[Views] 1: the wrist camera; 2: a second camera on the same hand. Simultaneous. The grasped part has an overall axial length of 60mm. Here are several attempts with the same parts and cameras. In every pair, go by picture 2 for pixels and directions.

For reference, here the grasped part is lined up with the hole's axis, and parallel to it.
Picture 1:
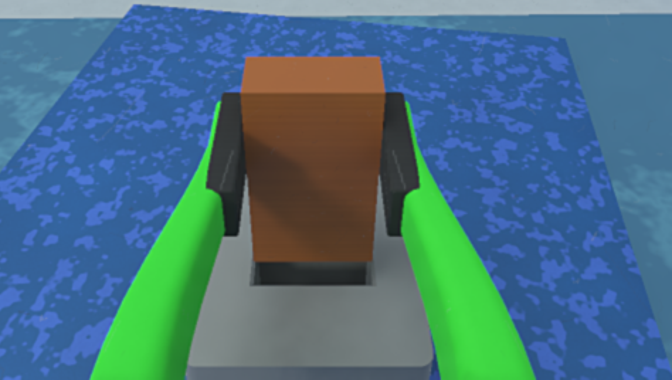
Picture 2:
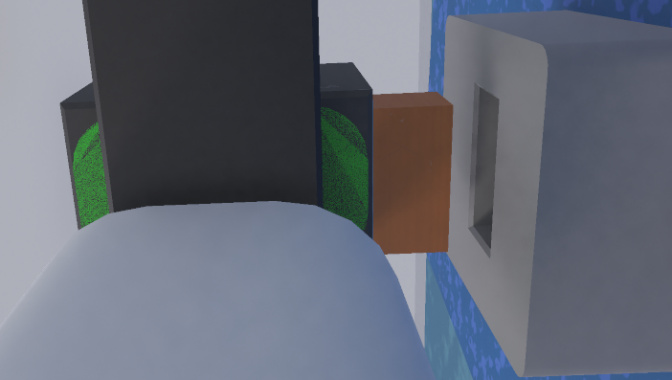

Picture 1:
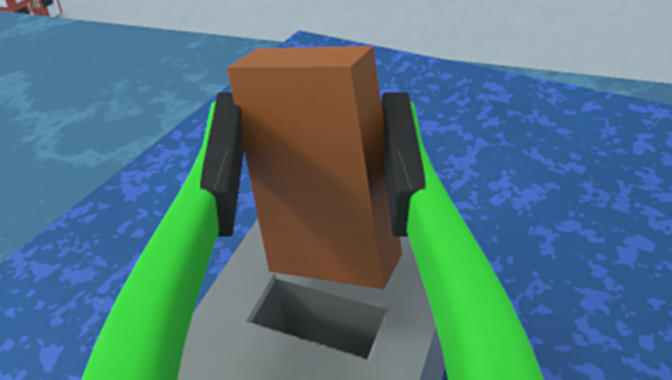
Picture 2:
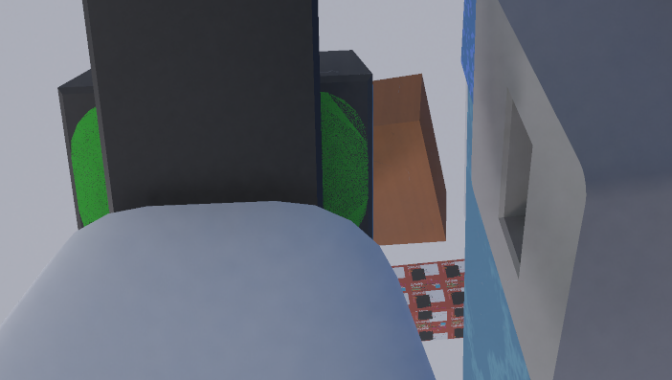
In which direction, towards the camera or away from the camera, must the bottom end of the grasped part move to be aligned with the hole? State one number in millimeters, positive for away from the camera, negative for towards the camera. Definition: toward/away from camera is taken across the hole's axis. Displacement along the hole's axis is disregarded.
-2
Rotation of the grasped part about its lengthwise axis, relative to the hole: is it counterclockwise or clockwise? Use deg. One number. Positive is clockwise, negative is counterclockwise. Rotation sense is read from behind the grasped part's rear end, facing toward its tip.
0
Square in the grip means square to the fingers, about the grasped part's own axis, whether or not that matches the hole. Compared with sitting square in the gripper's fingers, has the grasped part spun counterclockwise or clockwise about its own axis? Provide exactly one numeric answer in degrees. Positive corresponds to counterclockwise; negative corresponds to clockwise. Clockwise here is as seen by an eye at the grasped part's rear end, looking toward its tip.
-25
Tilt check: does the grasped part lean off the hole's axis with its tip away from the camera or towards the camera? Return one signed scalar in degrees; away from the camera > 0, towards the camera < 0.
-13
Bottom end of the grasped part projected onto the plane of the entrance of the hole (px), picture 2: (506, 151)

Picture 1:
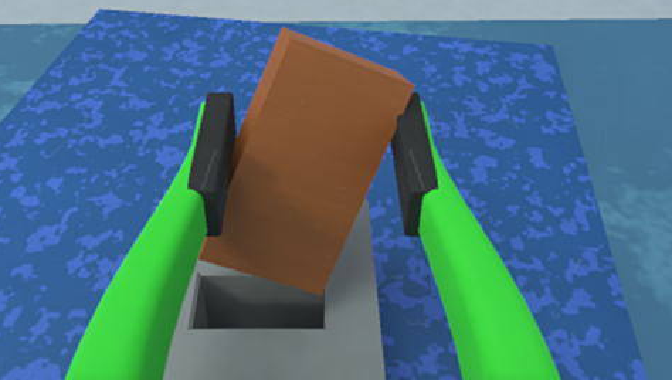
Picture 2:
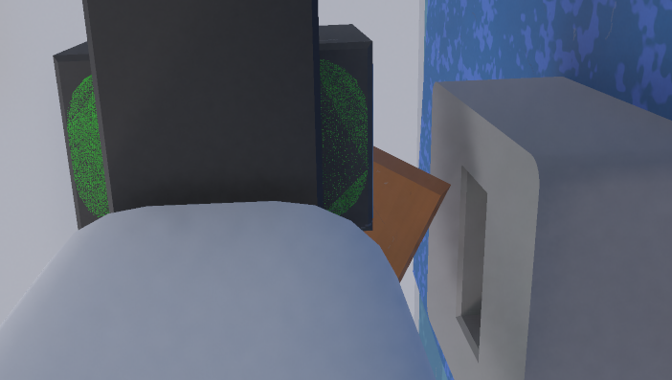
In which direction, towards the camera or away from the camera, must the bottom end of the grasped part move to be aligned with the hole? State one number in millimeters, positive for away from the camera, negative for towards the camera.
-2
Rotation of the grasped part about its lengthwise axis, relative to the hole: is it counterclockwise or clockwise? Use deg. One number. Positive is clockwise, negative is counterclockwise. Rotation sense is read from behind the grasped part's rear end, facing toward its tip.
-6
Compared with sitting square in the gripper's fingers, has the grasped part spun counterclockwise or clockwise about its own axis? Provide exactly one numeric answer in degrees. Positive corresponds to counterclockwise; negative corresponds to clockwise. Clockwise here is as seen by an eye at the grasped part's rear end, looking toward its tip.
11
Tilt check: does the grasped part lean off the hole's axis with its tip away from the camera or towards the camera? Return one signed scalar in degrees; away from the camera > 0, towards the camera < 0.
-13
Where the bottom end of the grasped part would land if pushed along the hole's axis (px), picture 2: (466, 256)

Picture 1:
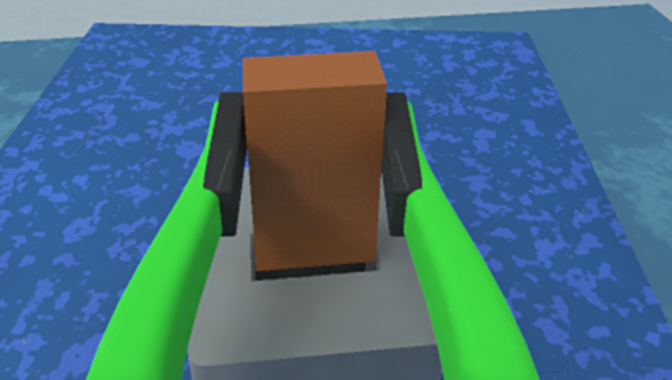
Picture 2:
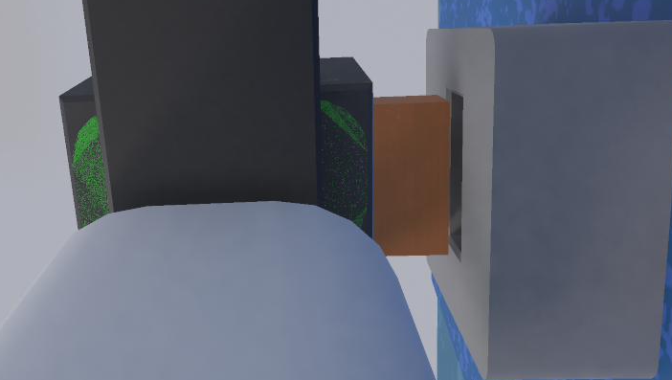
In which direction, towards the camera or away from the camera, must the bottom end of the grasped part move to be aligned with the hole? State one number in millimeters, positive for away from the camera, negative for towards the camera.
0
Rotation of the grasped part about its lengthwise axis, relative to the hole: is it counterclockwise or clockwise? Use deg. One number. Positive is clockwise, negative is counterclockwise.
0
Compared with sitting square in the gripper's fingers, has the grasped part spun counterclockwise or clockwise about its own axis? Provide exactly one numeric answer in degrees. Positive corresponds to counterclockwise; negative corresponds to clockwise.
6
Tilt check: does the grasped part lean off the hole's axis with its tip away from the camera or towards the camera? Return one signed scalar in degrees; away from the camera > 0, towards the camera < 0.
0
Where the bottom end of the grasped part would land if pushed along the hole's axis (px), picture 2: (453, 172)
